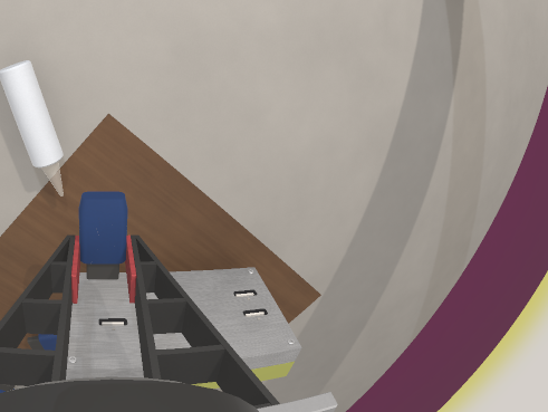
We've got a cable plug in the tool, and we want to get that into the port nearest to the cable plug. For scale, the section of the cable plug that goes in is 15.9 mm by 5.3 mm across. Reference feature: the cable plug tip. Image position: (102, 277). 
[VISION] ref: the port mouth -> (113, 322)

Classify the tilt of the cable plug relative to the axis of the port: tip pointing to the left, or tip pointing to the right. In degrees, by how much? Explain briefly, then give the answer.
Tip at (102, 277)
30 mm back along its center line: (103, 224)
If it were straight, that would be at (106, 226)
The difference has a component of 3.6 px to the left
At about 2.19 px/mm, that's 3.6 / 2.19 = 1.6 mm
Its back end leans asin(1.6 / 30) = 3° that way, so its tip points to the right
So: 3° right
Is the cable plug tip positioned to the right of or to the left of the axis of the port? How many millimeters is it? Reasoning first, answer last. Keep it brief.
Tip at (102, 277), port at (113, 322)
Gap along the axis ≈ 41.1 mm
Pushed straight in, it lands at (98, 331)
Its miss has a component of 13.5 px to the left
Scale that way ≈ 1.77 px/mm
Offset = 13.5 / 1.77 = 7.6 mm
So: 7.6 mm left
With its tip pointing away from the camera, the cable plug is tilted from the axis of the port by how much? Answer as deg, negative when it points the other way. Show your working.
Tip at (102, 277)
30 mm back along its center line: (103, 224)
If it were straight, that would be at (106, 226)
The difference has a component of 2.4 px further from the camera
At about 1.15 px/mm, that's 2.4 / 1.15 = 2.1 mm
Its back end leans asin(2.1 / 30) = 4° that way, so its tip points nearer to the camera
So: -4
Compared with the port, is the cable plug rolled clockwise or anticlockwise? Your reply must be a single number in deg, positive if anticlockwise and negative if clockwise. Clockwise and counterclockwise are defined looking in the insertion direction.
-3
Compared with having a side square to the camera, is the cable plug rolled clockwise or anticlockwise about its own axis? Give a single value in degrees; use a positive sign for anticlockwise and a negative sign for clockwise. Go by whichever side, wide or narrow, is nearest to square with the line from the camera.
+1
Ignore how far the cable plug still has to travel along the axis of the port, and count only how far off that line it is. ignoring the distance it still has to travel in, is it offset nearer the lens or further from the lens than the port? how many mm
nearer the lens, 8.8 mm
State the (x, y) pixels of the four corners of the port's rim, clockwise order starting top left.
(98, 318), (126, 318), (128, 325), (98, 325)
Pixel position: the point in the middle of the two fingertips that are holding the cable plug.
(102, 248)
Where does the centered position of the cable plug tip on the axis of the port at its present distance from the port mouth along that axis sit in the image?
(118, 267)
